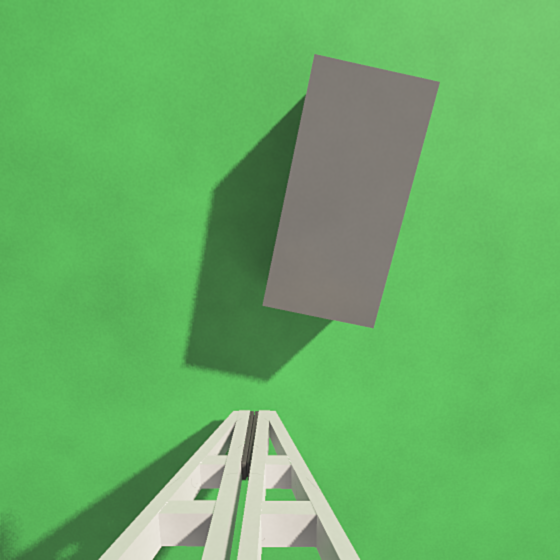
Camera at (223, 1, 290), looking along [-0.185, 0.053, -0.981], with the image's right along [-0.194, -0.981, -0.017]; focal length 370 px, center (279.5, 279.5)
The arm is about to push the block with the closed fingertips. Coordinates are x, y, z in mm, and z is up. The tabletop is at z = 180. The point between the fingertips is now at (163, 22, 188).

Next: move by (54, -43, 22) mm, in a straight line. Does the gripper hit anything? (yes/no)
yes

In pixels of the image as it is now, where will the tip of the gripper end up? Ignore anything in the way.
(392, 217)
